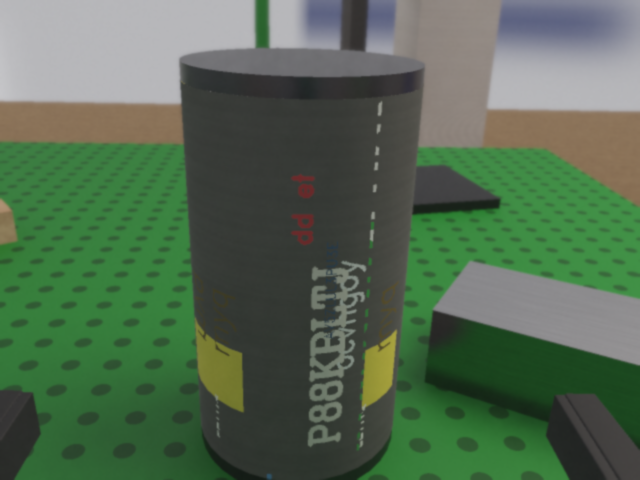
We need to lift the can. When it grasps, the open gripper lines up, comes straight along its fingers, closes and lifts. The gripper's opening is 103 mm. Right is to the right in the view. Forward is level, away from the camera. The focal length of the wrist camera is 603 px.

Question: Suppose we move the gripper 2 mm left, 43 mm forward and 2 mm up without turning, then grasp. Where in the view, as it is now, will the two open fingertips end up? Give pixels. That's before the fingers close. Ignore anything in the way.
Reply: [100, 300] and [487, 304]

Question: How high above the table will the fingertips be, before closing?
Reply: 63 mm

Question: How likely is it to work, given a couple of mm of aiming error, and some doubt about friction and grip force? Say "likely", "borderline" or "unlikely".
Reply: unlikely

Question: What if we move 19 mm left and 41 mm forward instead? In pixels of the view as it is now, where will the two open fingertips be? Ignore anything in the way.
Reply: [33, 307] and [424, 312]

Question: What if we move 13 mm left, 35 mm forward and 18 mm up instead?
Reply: [36, 254] and [461, 259]

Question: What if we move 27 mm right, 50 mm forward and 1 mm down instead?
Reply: [213, 299] and [579, 303]

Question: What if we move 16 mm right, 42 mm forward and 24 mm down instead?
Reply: [173, 385] and [539, 387]

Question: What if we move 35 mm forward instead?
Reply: [98, 320] and [501, 324]
